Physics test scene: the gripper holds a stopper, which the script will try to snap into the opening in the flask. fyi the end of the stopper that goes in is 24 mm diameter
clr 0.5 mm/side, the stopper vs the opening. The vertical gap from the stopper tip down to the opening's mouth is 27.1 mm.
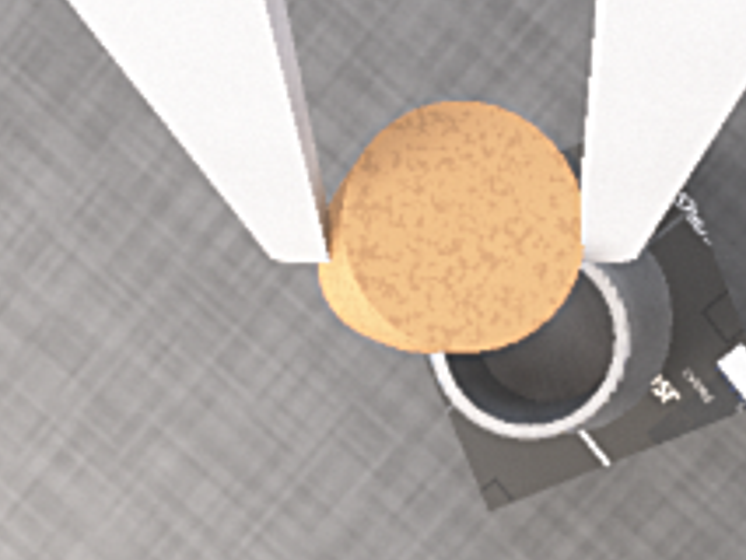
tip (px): (394, 264)
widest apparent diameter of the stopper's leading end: 156 px
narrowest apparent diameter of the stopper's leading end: 150 px
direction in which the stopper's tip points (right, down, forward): [-0.24, -0.04, 0.97]
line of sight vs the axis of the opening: 6°
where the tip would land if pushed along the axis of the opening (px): (426, 264)
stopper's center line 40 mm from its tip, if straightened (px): (329, 265)

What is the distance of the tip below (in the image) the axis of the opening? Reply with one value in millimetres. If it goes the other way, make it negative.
-10.7

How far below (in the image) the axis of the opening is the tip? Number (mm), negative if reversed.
-10.7

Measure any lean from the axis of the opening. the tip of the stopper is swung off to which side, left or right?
left

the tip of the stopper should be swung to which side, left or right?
right

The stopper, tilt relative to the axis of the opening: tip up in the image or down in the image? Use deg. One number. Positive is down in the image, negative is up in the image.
5

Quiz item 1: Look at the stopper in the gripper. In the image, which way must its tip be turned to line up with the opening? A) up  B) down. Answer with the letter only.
A
